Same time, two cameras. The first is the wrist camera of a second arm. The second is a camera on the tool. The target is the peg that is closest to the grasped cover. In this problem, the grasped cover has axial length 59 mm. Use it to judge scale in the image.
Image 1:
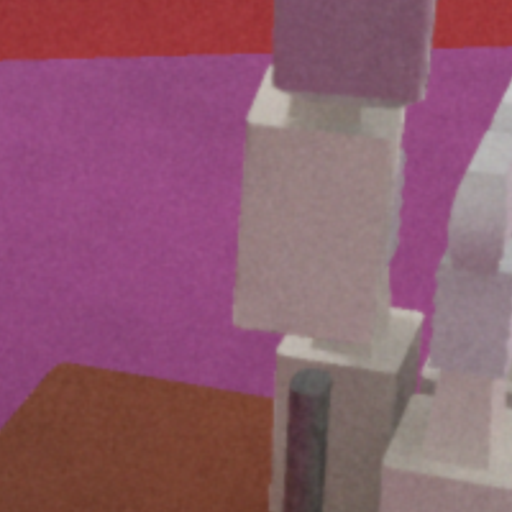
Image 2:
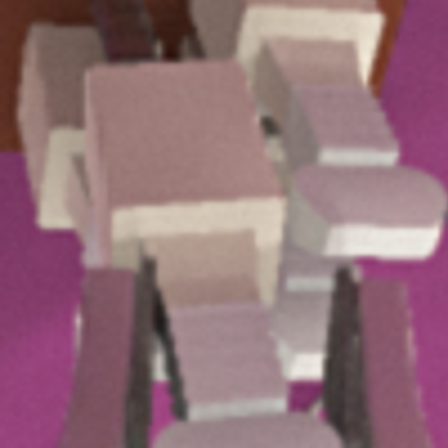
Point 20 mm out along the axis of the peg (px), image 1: (319, 222)
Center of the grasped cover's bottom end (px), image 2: (162, 118)

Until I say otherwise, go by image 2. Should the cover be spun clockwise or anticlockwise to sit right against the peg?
clockwise
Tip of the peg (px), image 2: (138, 75)
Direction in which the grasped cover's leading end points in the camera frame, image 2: [-0.18, -0.72, 0.67]
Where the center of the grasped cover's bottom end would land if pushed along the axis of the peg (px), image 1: (306, 376)
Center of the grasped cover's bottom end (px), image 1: (310, 300)
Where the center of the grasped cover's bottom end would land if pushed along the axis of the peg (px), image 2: (148, 70)
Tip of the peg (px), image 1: (310, 381)

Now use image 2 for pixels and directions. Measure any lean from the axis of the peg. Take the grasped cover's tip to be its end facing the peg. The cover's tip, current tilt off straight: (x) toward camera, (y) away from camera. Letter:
x
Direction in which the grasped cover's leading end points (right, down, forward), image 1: [-0.04, 0.84, 0.53]

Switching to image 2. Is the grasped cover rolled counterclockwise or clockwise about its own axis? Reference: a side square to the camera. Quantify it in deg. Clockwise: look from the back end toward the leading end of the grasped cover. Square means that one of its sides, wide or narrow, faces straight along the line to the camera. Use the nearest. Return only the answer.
Clockwise, 12°
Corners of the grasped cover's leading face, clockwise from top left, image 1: (255, 257), (385, 274), (370, 347), (230, 328)
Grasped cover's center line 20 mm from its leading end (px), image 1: (326, 136)

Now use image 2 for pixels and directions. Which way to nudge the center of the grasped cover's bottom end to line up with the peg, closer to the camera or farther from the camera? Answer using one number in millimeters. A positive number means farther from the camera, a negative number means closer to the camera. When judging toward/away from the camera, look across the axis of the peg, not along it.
0

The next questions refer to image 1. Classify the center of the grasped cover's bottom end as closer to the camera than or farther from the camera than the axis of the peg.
Farther

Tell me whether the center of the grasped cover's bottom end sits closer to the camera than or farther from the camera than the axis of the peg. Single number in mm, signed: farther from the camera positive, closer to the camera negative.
1
